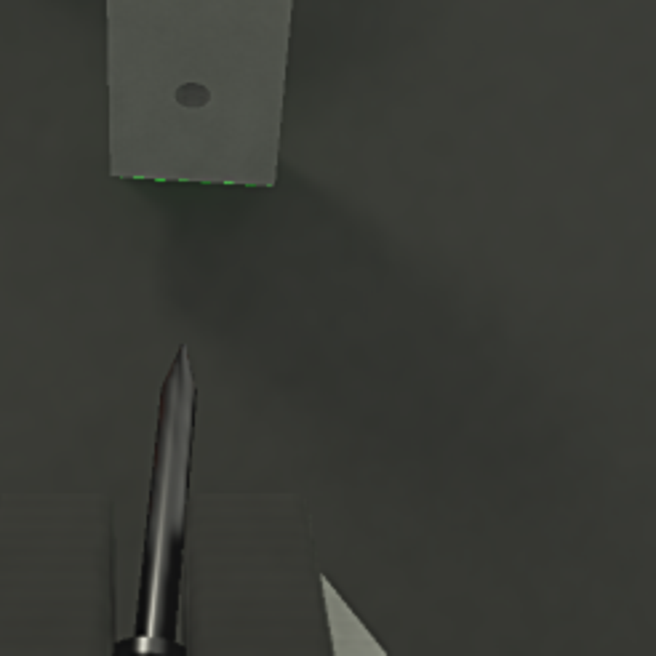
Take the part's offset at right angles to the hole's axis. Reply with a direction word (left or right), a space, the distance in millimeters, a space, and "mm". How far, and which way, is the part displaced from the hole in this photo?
right 0.8 mm
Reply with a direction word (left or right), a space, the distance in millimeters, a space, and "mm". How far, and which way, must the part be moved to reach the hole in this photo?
left 0.8 mm
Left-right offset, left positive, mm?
-0.8 mm
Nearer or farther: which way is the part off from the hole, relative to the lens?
Nearer
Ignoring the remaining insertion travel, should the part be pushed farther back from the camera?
Yes.
